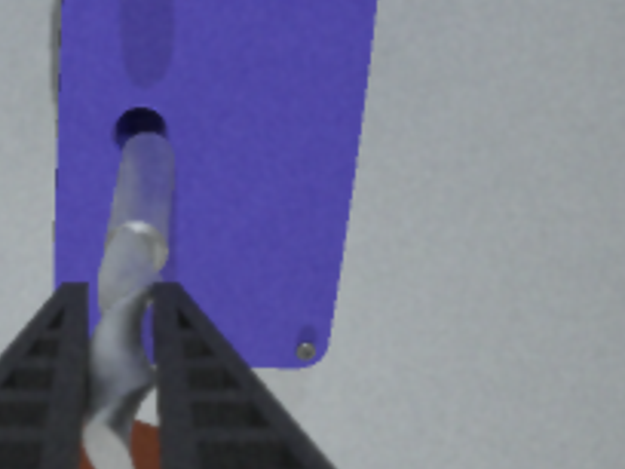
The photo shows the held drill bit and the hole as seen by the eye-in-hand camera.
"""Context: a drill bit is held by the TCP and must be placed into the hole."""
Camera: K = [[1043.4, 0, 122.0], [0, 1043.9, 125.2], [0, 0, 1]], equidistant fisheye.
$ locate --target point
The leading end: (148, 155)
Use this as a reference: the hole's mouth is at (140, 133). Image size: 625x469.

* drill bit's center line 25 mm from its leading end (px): (141, 205)
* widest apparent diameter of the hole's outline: 53 px
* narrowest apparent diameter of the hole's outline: 50 px
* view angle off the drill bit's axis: 22°
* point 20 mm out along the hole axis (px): (142, 169)
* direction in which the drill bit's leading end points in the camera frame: [0.07, -0.34, 0.94]
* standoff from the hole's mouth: 5.2 mm
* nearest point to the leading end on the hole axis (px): (141, 141)
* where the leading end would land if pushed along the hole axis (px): (147, 146)
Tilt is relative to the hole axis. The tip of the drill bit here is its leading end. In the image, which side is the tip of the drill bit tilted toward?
Right
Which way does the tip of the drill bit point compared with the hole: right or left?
Right
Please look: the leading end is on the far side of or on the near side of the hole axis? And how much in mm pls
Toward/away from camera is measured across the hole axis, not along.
3.1 mm to the far side
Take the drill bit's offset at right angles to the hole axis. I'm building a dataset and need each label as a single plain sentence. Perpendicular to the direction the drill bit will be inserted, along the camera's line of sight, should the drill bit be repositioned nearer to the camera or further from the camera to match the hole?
It should be repositioned nearer to the camera.
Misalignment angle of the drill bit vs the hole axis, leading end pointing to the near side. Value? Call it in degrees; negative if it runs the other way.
0
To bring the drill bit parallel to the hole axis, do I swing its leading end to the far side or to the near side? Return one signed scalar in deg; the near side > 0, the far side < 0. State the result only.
0
